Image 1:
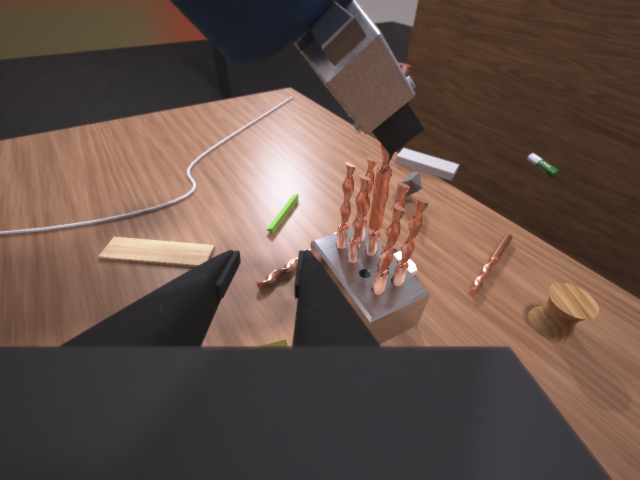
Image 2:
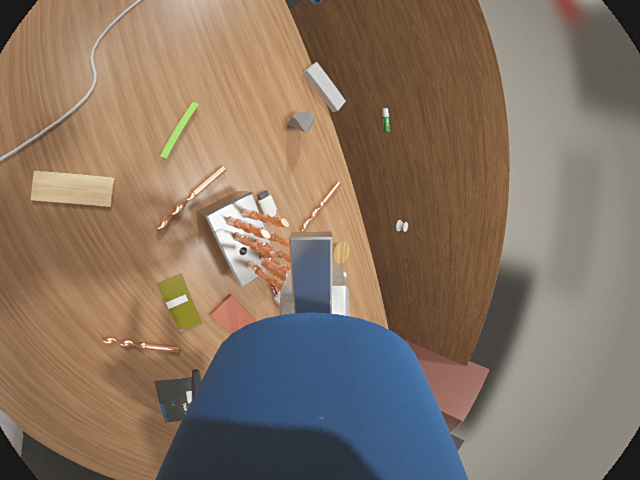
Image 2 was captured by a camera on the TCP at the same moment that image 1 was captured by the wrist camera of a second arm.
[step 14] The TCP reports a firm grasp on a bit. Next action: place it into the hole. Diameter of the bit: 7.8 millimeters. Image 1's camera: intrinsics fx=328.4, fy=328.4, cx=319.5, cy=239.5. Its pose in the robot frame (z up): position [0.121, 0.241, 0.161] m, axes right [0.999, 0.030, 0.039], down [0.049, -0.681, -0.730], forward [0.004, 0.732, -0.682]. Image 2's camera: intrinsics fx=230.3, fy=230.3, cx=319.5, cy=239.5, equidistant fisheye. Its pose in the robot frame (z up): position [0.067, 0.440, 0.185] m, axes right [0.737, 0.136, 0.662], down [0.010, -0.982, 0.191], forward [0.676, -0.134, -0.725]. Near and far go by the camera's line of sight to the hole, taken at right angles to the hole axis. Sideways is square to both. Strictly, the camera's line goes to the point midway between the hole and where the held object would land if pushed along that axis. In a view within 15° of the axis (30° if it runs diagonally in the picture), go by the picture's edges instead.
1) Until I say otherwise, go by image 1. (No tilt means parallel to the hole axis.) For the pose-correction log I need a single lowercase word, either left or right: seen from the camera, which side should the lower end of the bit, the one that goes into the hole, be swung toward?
left
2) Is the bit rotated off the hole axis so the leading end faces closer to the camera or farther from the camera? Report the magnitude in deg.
1.3° farther
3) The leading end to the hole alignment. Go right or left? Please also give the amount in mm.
0.5 mm left
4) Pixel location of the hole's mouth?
(364,273)
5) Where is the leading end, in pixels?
(374,227)
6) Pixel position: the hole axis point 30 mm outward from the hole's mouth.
(371,241)
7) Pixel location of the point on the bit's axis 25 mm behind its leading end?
(380,193)
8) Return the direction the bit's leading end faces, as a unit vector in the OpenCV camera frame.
[-0.01, 0.72, 0.69]
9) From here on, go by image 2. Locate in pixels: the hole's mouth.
(243,251)
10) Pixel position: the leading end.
(264,263)
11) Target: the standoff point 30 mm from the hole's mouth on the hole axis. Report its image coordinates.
(257,259)
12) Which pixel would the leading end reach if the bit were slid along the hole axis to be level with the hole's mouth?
(244,250)
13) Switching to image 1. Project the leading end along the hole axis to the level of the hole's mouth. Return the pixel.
(365,272)
